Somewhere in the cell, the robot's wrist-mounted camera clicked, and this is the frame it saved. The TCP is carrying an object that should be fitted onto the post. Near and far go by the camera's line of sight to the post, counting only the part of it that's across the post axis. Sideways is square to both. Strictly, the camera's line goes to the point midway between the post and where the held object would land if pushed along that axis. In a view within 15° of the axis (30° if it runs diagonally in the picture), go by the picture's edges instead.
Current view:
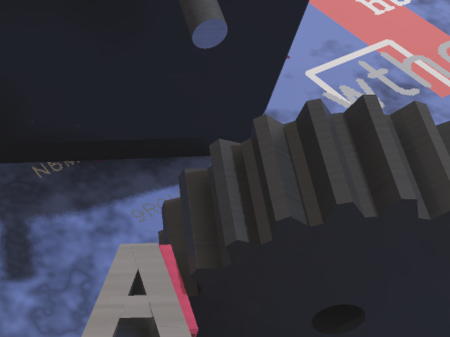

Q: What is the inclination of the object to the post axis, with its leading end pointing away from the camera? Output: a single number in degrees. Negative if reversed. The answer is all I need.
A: 6
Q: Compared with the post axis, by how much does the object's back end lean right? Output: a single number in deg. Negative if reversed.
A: -5
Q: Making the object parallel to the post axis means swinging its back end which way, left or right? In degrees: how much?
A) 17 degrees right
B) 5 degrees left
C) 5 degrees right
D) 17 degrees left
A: C
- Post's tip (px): (209, 33)
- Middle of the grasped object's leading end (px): (311, 218)
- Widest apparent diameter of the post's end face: 38 px
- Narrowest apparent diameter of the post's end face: 27 px
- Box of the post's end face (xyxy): [192, 18, 227, 48]
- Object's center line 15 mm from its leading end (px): (334, 305)
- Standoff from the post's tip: 41.5 mm
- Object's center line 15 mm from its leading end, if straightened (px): (348, 309)
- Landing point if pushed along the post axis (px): (236, 32)
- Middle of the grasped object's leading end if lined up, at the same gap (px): (279, 220)
